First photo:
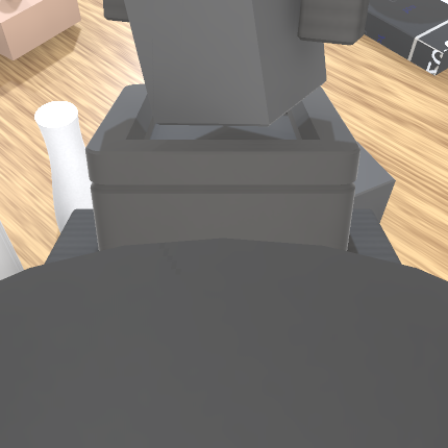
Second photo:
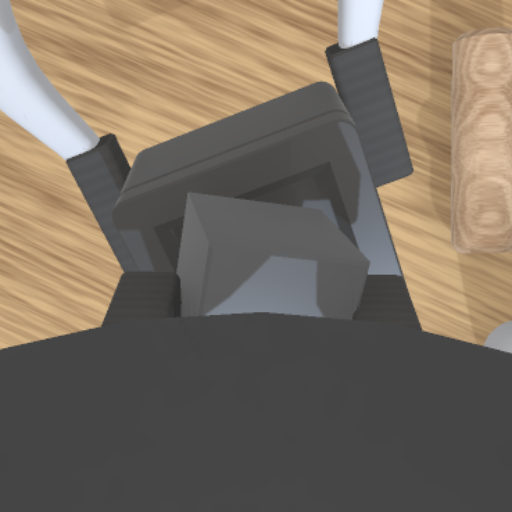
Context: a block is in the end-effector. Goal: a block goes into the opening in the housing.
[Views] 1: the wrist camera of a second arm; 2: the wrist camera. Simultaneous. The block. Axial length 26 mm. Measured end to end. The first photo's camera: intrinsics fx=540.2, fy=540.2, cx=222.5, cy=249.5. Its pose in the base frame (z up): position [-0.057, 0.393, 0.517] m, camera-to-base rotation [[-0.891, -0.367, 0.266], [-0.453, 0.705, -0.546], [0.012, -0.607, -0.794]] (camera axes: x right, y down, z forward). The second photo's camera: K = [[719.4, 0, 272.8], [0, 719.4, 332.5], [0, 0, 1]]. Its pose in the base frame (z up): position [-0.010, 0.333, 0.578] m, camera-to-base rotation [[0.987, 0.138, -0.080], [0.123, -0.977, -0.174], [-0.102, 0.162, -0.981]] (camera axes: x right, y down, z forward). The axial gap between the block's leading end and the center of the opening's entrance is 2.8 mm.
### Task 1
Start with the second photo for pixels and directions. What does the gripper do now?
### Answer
Swing the block's tail end 10° left and 3° away from the camera, pivoting on its leading end. Twist it 32° counterclockwise, as seen from its tail end. Move the block 4.8 mm right and 3.7 mm away from the camera. Then push it straight in.
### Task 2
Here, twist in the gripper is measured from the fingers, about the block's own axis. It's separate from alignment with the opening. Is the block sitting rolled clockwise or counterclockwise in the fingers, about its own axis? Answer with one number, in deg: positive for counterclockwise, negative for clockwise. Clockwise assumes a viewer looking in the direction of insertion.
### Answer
-10
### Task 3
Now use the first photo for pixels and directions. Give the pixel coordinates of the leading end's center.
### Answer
x=242, y=104
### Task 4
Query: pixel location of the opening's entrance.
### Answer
x=222, y=111
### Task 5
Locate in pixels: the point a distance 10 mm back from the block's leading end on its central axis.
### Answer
x=233, y=44
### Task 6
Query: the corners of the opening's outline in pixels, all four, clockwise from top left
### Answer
x=157, y=92, x=288, y=92, x=306, y=135, x=139, y=135
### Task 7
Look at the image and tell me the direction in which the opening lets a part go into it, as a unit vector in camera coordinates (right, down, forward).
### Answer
[0.00, 0.86, 0.51]
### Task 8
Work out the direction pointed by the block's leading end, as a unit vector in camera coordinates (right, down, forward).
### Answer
[0.18, 0.85, 0.50]
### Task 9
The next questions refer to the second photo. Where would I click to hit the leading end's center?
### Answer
x=243, y=264
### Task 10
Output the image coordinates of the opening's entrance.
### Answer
x=272, y=275
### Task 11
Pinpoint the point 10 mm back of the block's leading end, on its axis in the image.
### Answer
x=255, y=286
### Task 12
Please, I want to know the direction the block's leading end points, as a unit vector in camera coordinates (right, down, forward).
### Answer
[-0.21, -0.43, 0.88]
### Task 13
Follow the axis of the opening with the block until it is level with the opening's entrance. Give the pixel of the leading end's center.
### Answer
x=243, y=257
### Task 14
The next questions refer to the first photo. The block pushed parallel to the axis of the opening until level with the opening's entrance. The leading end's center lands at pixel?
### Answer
x=242, y=119
